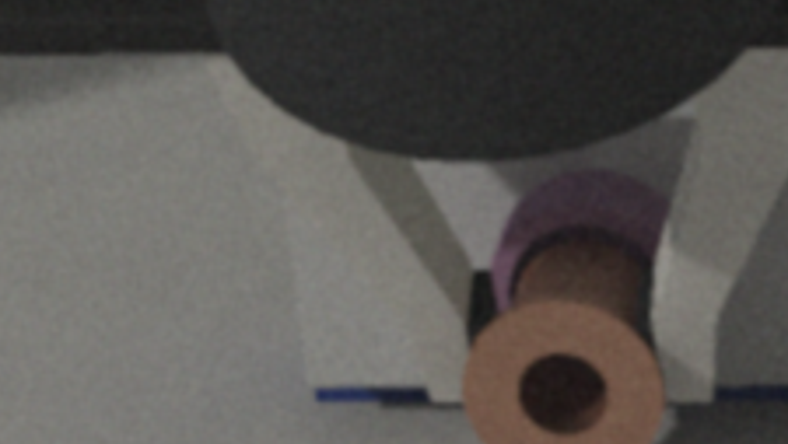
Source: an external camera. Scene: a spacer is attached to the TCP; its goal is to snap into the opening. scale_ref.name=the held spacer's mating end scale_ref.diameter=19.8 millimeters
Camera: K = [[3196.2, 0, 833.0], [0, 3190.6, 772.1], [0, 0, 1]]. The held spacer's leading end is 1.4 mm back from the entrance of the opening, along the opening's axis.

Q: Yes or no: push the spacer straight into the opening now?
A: Yes. It's lined up and straight, so guide it straight in.
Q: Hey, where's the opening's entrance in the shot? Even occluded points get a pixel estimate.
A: x=587, y=298
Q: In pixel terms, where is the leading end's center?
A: x=586, y=307
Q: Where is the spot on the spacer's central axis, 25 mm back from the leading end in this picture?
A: x=565, y=384
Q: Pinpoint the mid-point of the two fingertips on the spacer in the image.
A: x=574, y=371
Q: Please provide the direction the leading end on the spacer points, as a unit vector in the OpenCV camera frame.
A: [0.05, -0.54, 0.84]
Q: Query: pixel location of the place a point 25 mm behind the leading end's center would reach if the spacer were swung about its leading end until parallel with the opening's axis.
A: x=565, y=384
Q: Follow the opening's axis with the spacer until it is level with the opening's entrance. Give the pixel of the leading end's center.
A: x=587, y=303
